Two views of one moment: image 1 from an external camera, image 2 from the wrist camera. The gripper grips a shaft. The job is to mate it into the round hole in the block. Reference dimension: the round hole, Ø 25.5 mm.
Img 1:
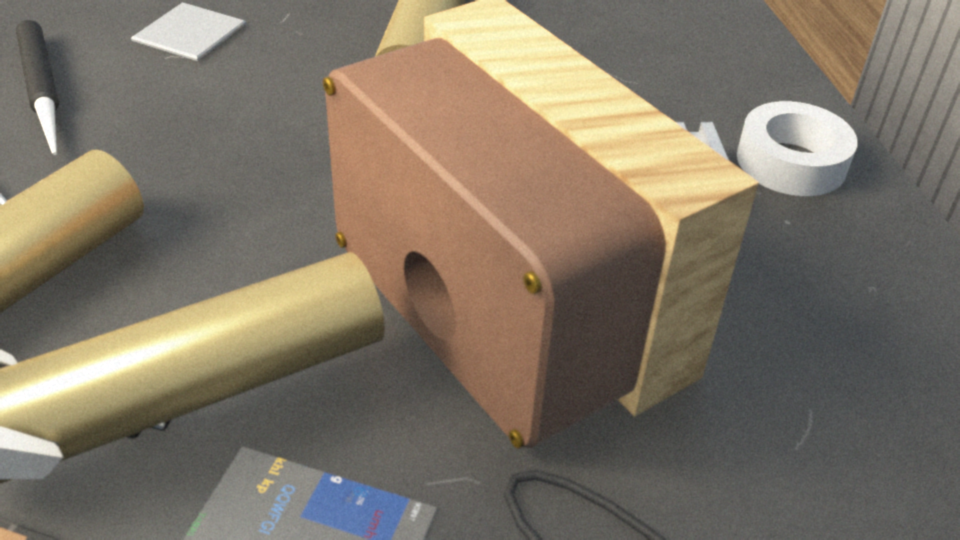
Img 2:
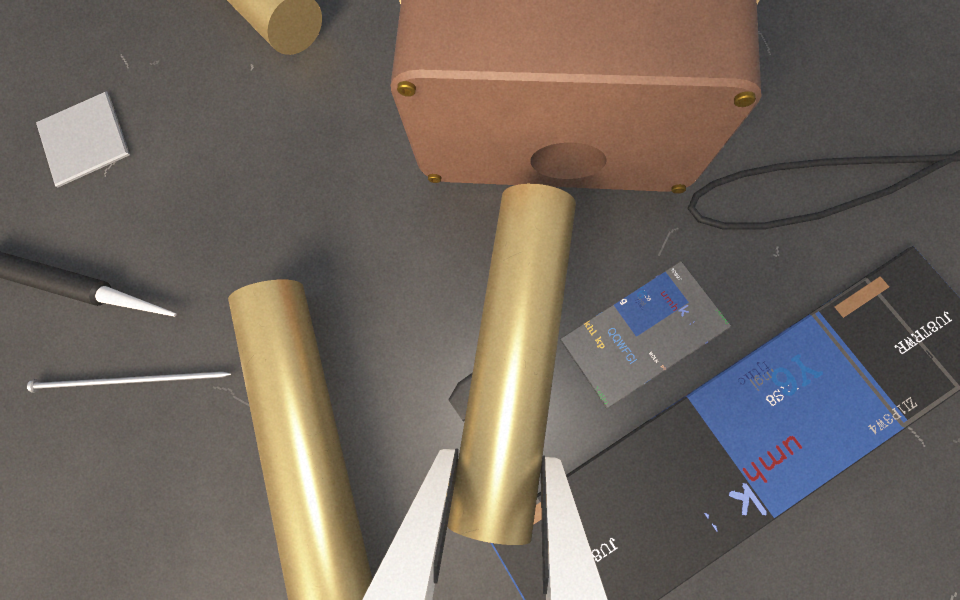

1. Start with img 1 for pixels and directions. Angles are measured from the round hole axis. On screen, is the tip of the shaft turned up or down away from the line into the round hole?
down

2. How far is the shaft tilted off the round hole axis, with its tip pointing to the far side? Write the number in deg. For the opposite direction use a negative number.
-3.3

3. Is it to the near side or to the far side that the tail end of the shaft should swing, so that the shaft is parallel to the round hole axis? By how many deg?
near side, 3.3°

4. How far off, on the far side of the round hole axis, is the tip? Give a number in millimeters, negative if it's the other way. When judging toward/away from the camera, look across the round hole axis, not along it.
+6.3

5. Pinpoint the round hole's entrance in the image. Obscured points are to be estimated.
(429, 295)

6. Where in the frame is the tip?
(364, 296)

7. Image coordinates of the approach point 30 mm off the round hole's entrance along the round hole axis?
(328, 341)

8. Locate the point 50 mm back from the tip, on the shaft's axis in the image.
(178, 362)

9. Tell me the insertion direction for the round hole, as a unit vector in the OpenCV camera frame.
[0.82, -0.37, 0.44]

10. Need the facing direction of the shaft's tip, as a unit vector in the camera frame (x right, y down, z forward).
[0.87, -0.32, 0.38]

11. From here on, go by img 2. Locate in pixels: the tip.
(538, 200)

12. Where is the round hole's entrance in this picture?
(567, 162)

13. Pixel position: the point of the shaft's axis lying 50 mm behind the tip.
(516, 347)

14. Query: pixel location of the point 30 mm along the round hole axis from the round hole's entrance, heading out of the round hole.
(564, 245)

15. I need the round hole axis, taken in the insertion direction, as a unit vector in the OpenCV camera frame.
[0.07, -0.97, 0.22]

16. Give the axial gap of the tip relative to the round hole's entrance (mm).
14.4 mm

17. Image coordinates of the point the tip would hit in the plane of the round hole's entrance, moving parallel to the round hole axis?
(540, 161)

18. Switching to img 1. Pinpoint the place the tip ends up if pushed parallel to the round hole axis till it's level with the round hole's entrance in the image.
(410, 276)

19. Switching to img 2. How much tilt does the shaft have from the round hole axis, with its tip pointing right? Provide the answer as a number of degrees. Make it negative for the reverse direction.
+5.1
